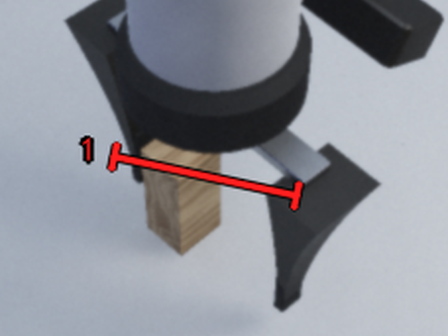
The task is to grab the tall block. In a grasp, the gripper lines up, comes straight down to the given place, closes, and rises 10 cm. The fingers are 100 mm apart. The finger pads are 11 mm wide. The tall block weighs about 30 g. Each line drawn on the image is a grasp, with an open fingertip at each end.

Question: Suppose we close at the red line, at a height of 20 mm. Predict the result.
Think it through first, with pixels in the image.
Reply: Open fingertips: [114, 156] and [296, 195]
Way in: clear.
The fingers overlap it by 45 mm from their tips.
They meet a corner or a slope.
That's too steep for friction to hold.
Answer: It slips out of the fingers as they lift.
